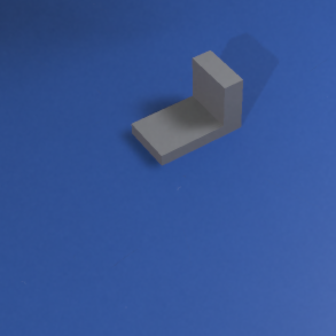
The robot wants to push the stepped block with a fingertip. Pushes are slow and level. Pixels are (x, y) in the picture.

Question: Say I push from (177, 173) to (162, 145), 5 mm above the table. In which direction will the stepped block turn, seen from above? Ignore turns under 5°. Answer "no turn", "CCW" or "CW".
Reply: CW
